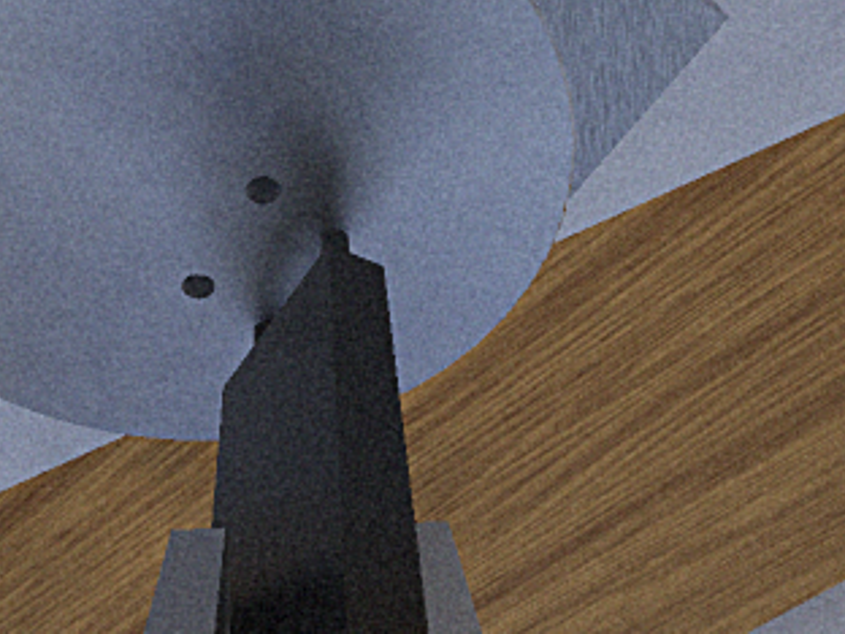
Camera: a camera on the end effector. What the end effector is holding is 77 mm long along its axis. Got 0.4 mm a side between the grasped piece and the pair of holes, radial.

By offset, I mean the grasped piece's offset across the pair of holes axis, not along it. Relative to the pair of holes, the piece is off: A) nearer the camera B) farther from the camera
B
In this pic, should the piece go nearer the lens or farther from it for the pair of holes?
Nearer
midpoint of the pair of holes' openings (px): (229, 240)
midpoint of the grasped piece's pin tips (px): (299, 283)
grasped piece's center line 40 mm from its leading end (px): (301, 554)
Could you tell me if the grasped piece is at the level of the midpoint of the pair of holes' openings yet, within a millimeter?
yes
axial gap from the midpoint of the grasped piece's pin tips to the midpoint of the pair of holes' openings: 0.2 mm
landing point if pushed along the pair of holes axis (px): (299, 282)
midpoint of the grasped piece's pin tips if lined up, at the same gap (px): (229, 240)
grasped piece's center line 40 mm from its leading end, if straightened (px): (301, 554)
